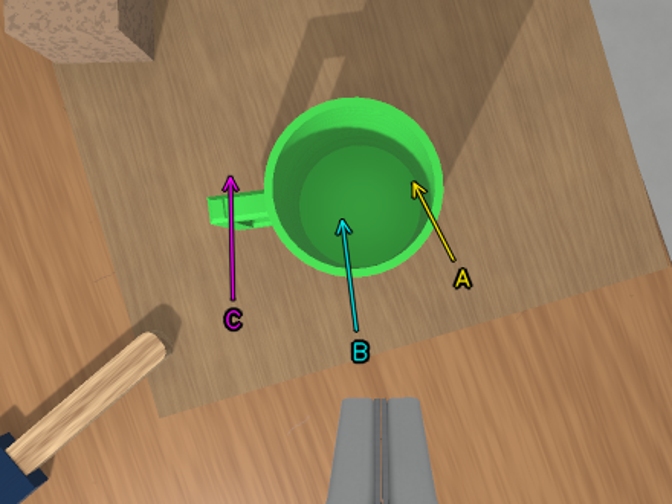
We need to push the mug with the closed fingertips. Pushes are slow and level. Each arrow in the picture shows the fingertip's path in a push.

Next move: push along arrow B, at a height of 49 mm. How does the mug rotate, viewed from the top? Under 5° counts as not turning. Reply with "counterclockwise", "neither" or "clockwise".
neither
